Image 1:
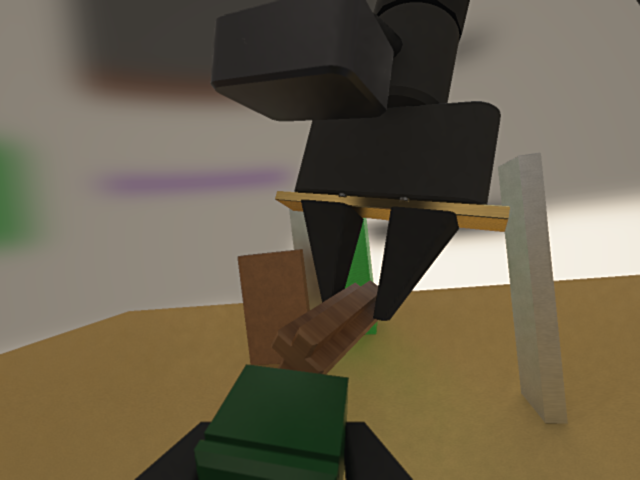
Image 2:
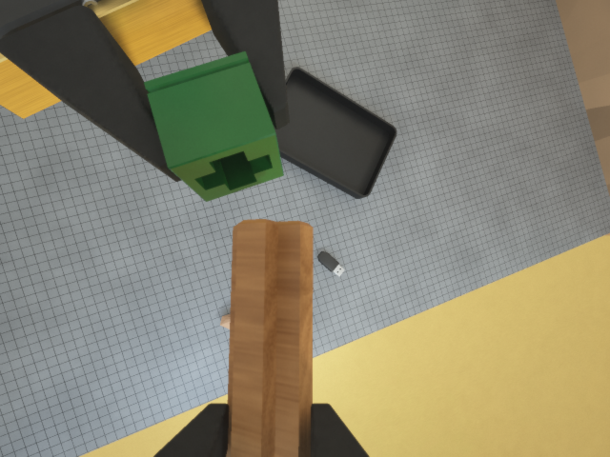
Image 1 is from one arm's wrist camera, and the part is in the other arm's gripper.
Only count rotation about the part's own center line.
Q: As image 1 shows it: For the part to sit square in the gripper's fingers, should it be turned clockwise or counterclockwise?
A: Counterclockwise
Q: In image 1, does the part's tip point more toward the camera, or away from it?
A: Toward
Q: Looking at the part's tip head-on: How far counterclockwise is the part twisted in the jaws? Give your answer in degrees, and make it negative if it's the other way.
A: -25
